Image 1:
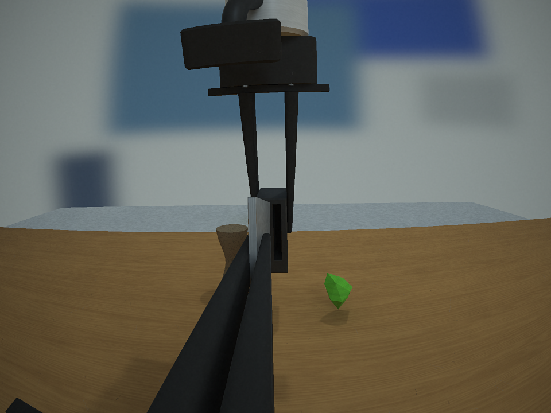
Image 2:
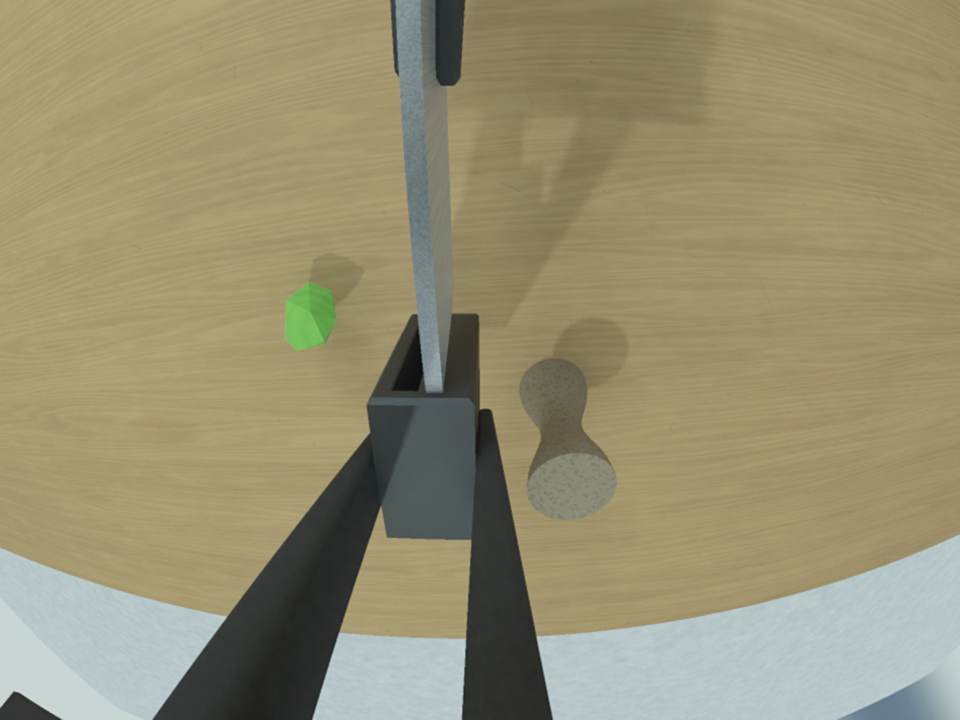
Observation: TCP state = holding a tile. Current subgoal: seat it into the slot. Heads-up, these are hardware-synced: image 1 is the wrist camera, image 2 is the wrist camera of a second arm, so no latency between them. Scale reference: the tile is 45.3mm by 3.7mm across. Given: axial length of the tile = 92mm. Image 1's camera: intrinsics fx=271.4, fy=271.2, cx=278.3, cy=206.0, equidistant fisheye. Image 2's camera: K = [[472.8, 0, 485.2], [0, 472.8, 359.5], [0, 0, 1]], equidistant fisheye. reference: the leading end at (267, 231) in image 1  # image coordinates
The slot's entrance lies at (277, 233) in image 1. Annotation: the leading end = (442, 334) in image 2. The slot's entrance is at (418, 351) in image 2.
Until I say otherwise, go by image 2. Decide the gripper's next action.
Tilt the tile's rear end 15.7° further from the camera, pivoting on its leading end. Shift the tile 6.5 mm to the left and 4.7 mm further from the camera. Then push it straight in.

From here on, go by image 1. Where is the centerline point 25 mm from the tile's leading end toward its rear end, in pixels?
(265, 234)

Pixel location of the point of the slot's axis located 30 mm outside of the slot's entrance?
(276, 248)

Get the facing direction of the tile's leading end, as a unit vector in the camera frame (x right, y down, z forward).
[0.03, 0.01, 1.00]

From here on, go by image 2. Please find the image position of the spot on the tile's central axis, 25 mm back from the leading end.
(436, 246)

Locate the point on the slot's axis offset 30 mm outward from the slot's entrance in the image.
(412, 241)

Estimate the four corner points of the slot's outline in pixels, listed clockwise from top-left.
(419, 324), (438, 324), (417, 390), (391, 390)

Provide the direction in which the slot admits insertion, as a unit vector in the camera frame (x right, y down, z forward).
[0.01, 0.92, 0.38]

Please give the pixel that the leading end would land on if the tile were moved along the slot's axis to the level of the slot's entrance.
(443, 356)

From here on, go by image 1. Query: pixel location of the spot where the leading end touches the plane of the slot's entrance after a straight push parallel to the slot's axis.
(268, 229)

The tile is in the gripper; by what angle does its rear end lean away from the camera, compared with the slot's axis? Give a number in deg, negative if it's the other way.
-15.6

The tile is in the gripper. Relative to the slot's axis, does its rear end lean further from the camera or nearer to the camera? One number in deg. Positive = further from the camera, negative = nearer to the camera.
-15.6
